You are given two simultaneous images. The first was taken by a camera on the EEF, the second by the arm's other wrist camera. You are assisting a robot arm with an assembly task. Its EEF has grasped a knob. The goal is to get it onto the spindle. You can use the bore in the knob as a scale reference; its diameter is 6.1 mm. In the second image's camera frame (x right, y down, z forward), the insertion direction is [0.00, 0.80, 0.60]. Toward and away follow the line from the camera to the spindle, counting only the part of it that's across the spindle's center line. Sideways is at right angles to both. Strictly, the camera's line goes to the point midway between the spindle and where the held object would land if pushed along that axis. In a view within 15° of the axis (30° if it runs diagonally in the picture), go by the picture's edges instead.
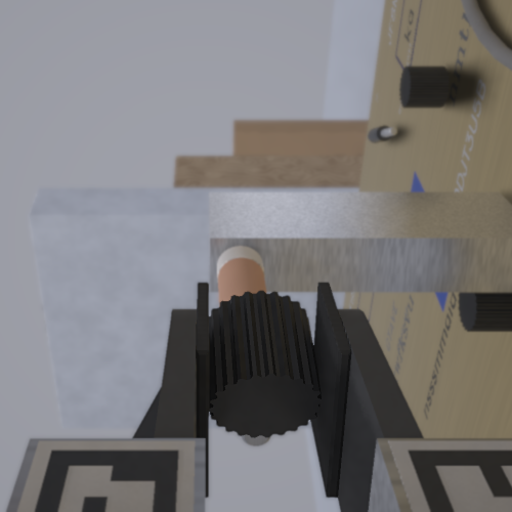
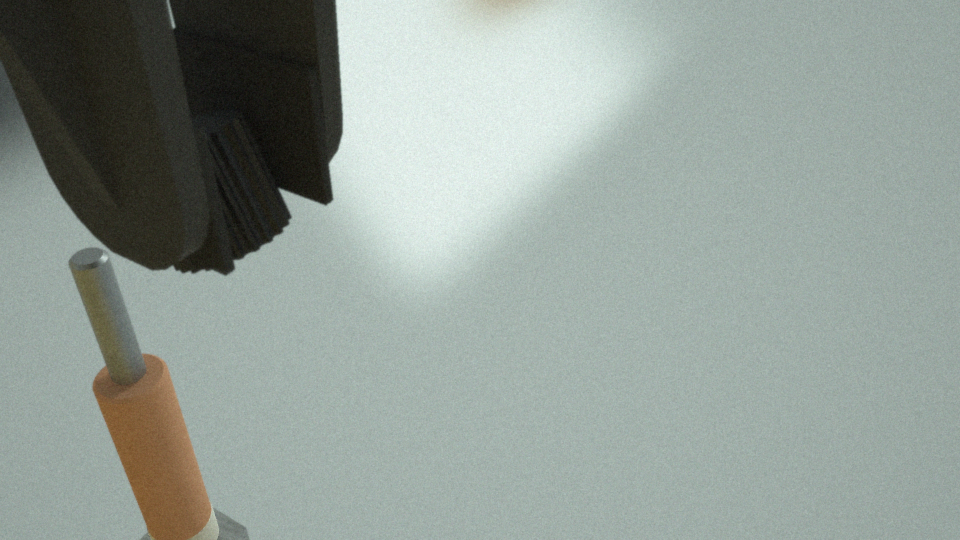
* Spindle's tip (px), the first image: [256, 436]
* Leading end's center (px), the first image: [256, 324]
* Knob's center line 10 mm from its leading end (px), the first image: [262, 379]
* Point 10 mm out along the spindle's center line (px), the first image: [260, 473]
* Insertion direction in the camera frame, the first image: [0.00, -0.41, 0.91]
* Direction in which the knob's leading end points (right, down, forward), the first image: [-0.03, -0.70, 0.72]
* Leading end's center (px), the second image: [233, 240]
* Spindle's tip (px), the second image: [87, 255]
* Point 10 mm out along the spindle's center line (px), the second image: [67, 200]
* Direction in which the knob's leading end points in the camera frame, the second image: [0.31, 0.84, 0.45]
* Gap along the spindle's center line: 13.9 mm
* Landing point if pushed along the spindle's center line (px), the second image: [251, 322]
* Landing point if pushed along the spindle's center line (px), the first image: [251, 282]

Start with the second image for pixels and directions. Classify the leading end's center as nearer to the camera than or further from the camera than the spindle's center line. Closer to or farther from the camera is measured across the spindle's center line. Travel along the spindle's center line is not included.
Nearer

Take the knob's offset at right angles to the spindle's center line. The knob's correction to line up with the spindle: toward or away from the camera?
Away

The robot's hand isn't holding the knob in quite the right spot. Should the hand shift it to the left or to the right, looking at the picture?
It should shift it to the left.

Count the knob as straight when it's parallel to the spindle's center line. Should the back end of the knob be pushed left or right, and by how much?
Right, 12°

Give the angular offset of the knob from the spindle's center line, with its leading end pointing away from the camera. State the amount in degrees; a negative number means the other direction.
-16

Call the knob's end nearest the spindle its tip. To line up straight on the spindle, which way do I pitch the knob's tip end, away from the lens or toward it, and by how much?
Away from the lens, 16°
